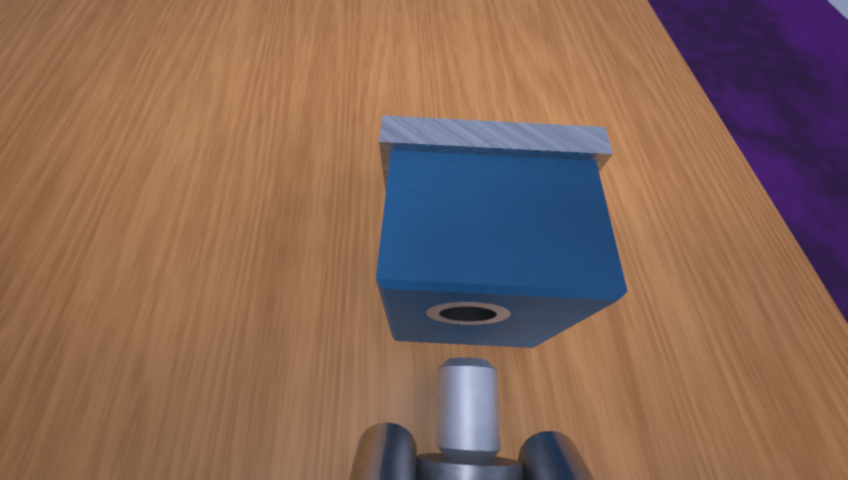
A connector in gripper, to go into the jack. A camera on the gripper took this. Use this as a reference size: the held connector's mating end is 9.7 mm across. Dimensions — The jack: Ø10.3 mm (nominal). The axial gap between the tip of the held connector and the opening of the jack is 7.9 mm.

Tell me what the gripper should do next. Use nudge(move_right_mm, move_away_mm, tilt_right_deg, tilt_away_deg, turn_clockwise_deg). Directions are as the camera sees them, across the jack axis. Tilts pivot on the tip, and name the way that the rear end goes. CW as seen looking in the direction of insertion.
nudge(0.2, -0.1, 0, 0, 0)
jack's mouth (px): (467, 314)
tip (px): (467, 360)
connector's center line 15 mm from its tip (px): (468, 466)
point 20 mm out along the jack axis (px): (469, 444)
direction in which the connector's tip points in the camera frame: [0.05, -0.89, 0.46]
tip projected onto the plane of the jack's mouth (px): (466, 314)
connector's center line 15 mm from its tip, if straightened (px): (468, 466)
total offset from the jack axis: 0.2 mm
